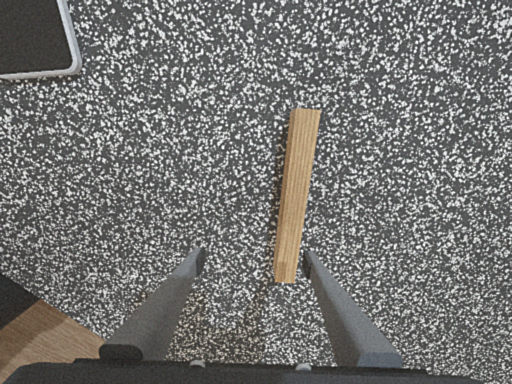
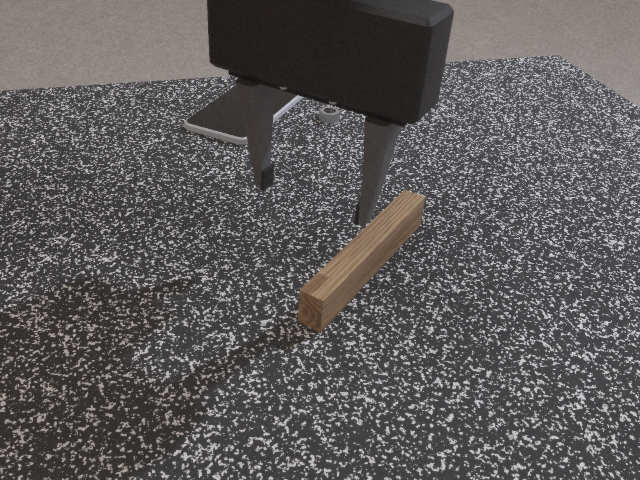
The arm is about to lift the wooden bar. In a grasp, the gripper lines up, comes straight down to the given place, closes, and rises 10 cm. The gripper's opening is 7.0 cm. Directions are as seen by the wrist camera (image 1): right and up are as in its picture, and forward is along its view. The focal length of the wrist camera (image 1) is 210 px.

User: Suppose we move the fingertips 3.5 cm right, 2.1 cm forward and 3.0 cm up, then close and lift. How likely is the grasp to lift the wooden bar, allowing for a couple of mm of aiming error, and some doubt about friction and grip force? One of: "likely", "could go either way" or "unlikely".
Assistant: unlikely

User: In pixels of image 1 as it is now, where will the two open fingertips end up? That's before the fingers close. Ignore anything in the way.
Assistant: (254, 210) and (339, 213)

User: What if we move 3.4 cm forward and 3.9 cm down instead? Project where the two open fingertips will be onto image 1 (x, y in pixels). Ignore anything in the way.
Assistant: (214, 287) and (293, 289)

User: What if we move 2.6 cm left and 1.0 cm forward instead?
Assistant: (175, 250) and (265, 253)

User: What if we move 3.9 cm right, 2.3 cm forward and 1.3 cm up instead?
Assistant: (258, 230) and (342, 232)

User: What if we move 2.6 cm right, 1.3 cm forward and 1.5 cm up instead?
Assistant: (242, 230) and (332, 233)
